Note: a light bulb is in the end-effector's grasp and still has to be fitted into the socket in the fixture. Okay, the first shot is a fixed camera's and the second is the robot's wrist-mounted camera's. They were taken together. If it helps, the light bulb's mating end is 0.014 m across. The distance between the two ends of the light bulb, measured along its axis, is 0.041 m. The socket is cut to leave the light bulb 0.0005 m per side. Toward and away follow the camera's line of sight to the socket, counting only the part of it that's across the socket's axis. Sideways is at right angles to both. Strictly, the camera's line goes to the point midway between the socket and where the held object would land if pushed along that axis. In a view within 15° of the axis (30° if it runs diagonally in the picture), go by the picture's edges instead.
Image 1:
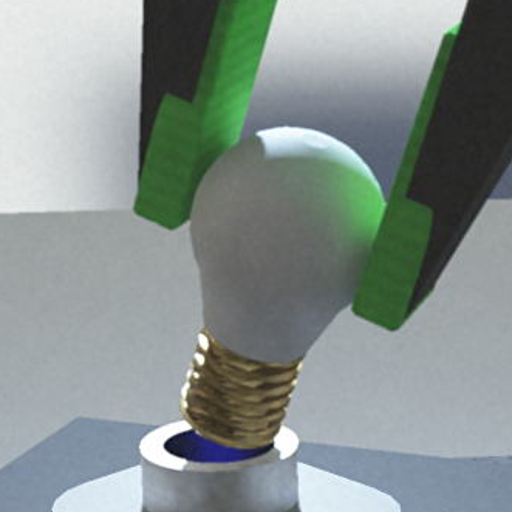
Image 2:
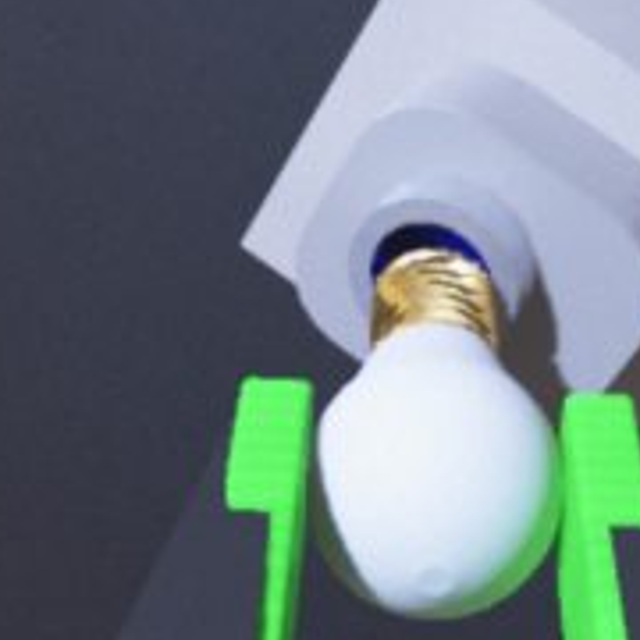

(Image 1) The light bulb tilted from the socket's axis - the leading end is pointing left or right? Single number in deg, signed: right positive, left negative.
-16
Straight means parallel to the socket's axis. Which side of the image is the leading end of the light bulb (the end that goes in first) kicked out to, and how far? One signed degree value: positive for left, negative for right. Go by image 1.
16°
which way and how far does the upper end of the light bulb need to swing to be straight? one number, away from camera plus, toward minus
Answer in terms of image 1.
+15°
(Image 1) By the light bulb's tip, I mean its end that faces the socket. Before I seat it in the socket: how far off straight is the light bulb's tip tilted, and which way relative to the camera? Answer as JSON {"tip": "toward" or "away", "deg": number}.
{"tip": "away", "deg": 15}
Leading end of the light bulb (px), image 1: (229, 420)
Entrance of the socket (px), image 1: (219, 443)
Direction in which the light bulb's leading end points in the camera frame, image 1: [-0.26, 0.83, 0.49]
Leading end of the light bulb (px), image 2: (433, 297)
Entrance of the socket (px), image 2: (430, 281)
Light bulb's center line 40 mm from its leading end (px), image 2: (434, 568)
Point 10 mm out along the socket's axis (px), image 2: (399, 321)
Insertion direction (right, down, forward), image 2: [0.32, -0.34, 0.88]
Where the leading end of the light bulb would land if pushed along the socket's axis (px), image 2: (443, 284)
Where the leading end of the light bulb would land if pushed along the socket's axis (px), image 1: (229, 444)
